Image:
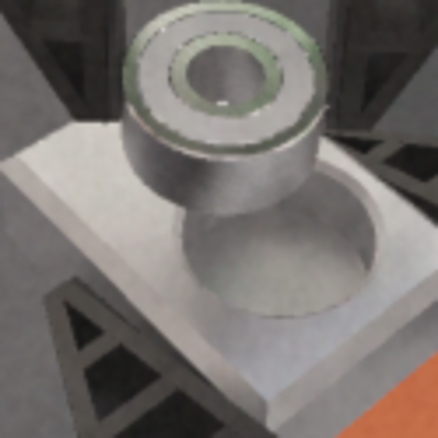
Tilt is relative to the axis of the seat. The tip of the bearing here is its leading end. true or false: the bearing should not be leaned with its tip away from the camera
true
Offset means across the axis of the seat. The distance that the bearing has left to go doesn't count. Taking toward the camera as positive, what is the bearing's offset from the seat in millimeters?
-3.7 mm
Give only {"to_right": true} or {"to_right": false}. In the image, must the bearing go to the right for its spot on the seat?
{"to_right": true}
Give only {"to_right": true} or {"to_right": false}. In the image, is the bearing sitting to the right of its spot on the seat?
{"to_right": false}
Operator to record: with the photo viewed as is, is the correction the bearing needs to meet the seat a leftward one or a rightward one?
Rightward
